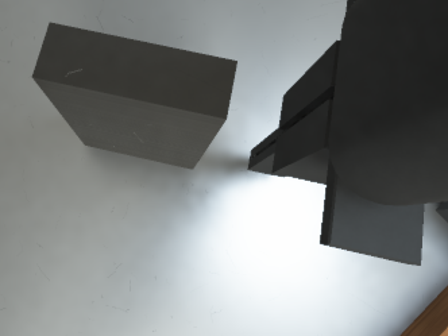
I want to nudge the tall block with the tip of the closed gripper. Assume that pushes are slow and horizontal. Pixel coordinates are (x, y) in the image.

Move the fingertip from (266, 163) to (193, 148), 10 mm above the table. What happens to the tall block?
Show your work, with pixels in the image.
In the image, it goes mostly left.
The center of mass is at (139, 115). Projected to the push's height, it's at (142, 136).
The push's line passes through the center of mass.
Pushing left, through the center of mass, slides it with almost no turn.
Answer: It slides along with almost no turn.
